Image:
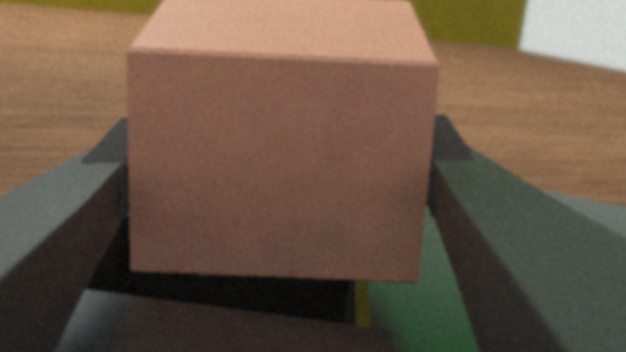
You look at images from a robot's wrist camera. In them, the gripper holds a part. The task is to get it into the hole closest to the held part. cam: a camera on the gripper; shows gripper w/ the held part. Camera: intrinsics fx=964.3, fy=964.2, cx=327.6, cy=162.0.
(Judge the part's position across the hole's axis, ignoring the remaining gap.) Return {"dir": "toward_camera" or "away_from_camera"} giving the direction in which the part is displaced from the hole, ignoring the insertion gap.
{"dir": "away_from_camera"}
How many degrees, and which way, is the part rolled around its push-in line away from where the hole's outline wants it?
3° counterclockwise.
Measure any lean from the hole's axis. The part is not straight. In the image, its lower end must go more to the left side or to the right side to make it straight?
left
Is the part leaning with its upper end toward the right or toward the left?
Its upper end is leaning toward the left.
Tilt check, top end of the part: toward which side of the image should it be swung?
Right
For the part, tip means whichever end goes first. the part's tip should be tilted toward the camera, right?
yes
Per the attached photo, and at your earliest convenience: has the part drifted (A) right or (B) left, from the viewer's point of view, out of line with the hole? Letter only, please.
A
